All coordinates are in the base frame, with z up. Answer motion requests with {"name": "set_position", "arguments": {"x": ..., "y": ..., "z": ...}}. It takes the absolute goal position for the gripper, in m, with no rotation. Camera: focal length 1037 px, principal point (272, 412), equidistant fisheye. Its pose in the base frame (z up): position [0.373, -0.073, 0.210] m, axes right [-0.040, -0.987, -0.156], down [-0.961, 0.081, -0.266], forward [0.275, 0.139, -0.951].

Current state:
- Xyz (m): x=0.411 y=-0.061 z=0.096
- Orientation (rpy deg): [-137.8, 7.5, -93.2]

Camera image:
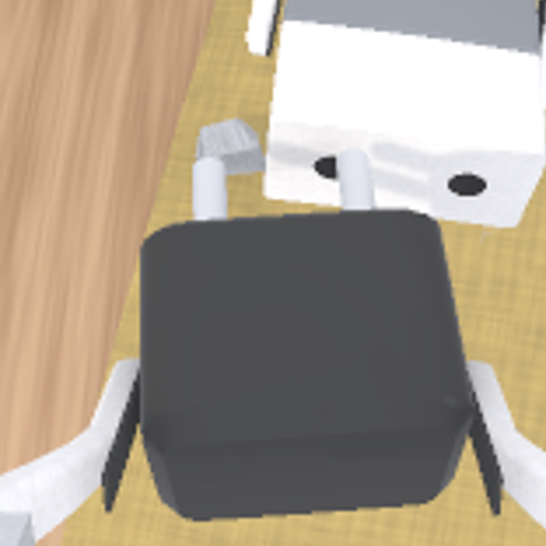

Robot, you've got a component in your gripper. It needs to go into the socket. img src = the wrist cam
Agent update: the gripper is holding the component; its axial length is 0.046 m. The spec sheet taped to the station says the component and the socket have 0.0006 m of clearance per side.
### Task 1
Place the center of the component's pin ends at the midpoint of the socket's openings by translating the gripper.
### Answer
{"name": "set_position", "arguments": {"x": 0.412, "y": -0.077, "z": 0.086}}
